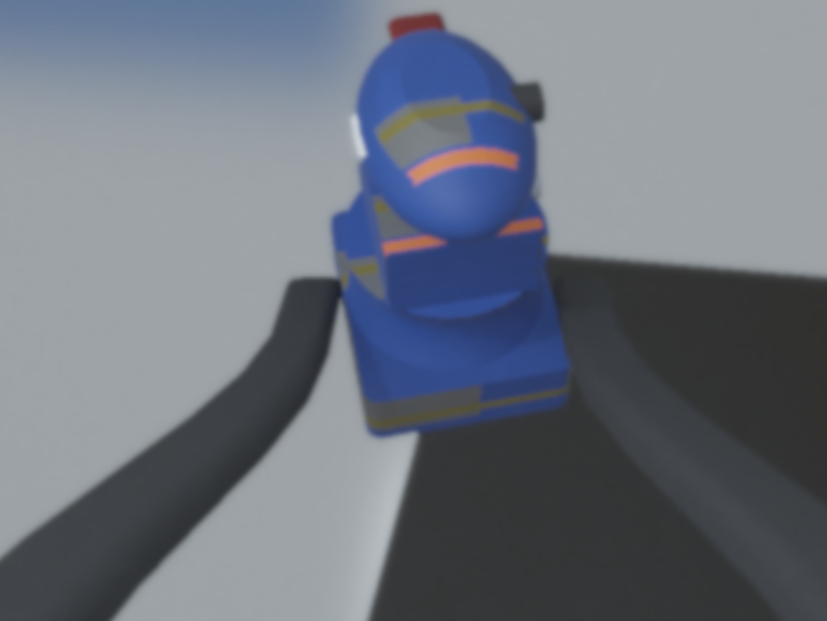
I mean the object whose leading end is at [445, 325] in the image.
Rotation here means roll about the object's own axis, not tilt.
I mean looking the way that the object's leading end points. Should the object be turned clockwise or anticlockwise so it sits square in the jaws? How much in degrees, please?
clockwise, 12 degrees
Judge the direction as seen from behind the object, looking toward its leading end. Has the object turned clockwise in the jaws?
no
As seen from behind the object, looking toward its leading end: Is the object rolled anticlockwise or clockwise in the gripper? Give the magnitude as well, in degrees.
anticlockwise, 12 degrees
